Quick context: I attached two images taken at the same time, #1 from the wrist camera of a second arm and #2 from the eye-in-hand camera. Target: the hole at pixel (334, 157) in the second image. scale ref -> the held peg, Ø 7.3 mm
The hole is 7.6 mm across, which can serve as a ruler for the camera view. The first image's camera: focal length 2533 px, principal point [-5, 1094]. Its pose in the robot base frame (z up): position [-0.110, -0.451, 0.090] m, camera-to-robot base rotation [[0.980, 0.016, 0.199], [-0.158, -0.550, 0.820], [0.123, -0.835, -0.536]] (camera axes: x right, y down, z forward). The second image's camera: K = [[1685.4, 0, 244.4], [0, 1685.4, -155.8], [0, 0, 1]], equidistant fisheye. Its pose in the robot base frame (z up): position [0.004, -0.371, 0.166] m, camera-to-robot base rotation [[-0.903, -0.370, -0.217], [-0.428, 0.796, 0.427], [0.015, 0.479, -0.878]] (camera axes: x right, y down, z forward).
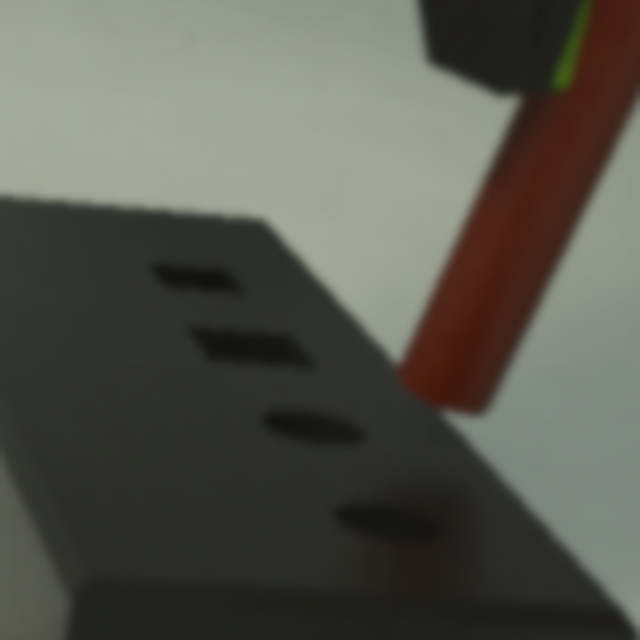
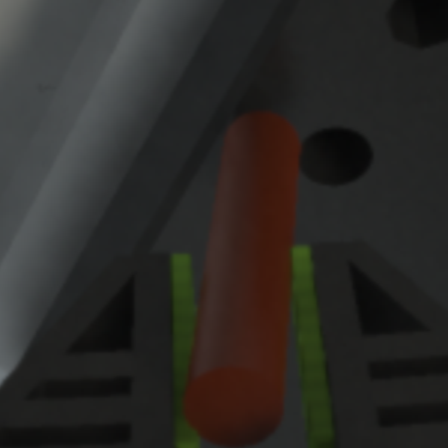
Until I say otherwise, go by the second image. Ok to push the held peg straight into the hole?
No. Tilt the held peg's back end 3.1° right and 13.4° farther from the camera, pivoting on its leading end. Move the held peg 7.1 mm right and 5.1 mm farther from the camera. Then push it straight in.

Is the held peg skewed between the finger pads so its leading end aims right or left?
Right
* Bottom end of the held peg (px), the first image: [443, 388]
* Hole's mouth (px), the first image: [313, 427]
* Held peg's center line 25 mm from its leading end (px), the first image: [604, 46]
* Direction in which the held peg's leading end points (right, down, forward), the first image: [-0.30, 0.71, 0.63]
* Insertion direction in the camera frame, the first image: [-0.12, 0.84, 0.54]
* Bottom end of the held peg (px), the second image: [261, 145]
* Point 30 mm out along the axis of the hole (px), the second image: [354, 375]
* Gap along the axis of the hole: 3.8 mm
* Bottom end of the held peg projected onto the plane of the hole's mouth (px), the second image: [260, 121]
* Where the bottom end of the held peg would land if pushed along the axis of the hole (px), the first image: [432, 440]
